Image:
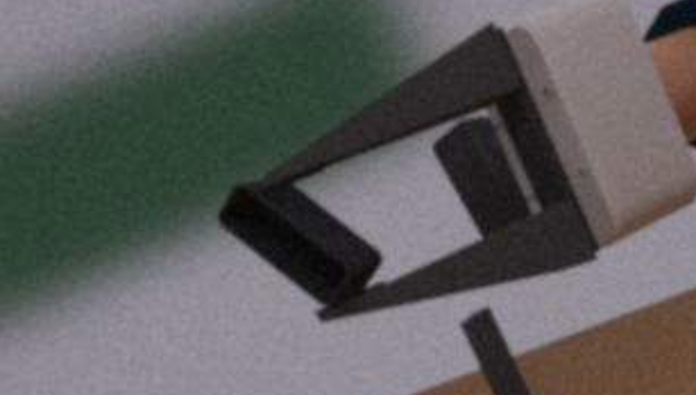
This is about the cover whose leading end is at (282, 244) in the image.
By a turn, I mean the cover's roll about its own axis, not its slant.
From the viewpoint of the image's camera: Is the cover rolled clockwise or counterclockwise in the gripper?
Counterclockwise
